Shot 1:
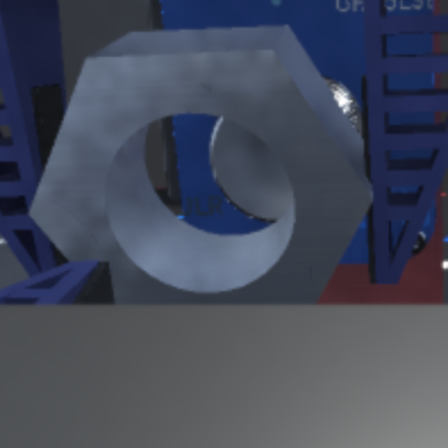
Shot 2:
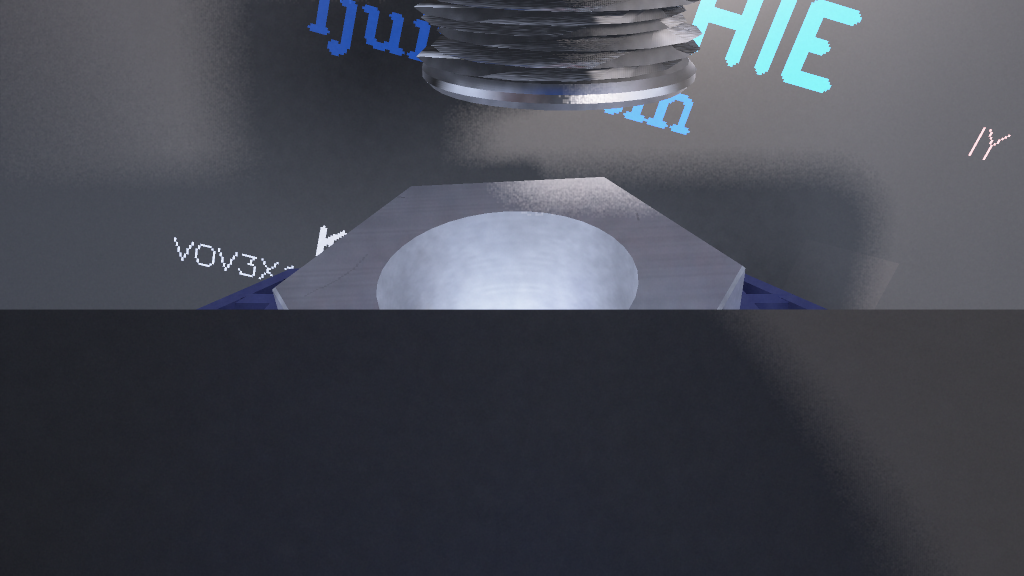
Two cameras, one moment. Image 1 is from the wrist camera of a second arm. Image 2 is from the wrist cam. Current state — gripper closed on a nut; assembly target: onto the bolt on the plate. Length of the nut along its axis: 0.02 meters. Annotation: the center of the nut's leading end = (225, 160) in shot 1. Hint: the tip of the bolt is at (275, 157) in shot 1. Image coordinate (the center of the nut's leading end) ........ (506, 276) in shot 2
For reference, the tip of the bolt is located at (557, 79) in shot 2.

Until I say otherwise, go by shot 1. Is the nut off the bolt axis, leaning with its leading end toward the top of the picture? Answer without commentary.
yes
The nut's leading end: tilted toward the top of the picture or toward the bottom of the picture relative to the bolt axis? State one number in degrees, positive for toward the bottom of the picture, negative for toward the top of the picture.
-9
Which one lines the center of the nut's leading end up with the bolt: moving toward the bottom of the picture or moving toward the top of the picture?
down
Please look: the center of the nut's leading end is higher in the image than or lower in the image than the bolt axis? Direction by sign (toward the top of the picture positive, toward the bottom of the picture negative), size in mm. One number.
2
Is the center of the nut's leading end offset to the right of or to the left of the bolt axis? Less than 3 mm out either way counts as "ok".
left
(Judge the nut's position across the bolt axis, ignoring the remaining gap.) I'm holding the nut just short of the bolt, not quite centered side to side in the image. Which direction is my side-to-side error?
Leftward.
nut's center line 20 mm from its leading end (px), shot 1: (200, 205)
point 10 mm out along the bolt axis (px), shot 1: (264, 166)
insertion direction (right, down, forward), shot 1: [0.06, -0.28, 0.96]
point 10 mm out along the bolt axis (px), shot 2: (554, 190)
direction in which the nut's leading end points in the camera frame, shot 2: [-0.05, -0.81, -0.58]
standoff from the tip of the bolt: 18 mm
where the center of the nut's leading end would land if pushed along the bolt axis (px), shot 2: (506, 84)
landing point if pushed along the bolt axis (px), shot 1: (249, 145)
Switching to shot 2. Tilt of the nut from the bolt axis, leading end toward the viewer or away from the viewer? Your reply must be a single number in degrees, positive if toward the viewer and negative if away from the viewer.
9
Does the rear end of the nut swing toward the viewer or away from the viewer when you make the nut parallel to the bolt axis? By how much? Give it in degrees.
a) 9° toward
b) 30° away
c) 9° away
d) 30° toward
a
